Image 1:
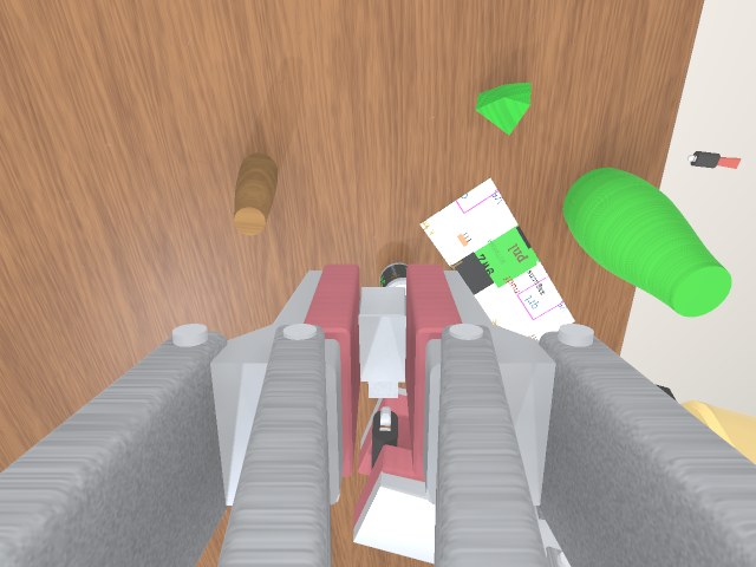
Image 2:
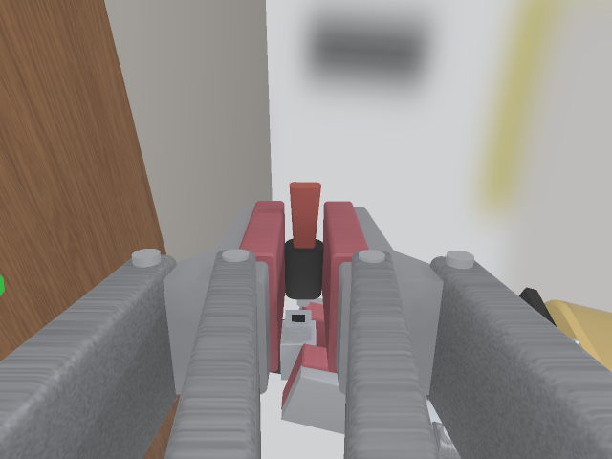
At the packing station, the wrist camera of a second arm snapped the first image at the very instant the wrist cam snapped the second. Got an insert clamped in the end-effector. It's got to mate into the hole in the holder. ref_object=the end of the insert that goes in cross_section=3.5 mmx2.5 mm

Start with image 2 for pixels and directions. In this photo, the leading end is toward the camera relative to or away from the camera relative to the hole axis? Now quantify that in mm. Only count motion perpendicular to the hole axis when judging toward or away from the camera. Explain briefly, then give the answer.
Image 2: leading end at (303, 304), hole at (298, 318)
Image 1: leading end at (385, 410), hole at (383, 386)
Let g be the gap along the axis, d the offset away from image 2's camera, and s the offset to the right in image 2
s ≈ 1.4 mm
In image 2 it looks 3.7 mm out along the axis: 0.66 g + 0.75 d - 0.01 s = 3.7
In image 1 it looks 0.5 mm across the axis (right is positive): -1.0 d - 0.04 s = 0.5
Solving: g = 6.3 mm, d = -0.6 mm
Answer: Toward, 0.6 mm
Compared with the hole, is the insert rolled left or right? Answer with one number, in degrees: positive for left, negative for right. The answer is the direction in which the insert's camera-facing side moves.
0
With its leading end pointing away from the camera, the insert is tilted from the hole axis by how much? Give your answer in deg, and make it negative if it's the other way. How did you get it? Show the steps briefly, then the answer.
Leading end at (303, 304)
30 mm back along its center line: (304, 216)
If it were straight, that would be at (304, 218)
The difference has a component of 2.4 px away from the camera
At about 2.41 px/mm, that's 2.4 / 2.41 = 1.0 mm
Its back end leans asin(1.0 / 30) = 2° that way, so its leading end points toward the camera
Answer: -2
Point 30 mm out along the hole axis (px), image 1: (384, 471)
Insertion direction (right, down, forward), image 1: [-0.01, -0.83, -0.55]
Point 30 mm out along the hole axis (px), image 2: (298, 237)
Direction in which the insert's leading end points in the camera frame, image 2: [-0.02, 0.81, 0.59]
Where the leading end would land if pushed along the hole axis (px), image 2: (302, 319)
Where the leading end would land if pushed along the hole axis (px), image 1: (385, 390)
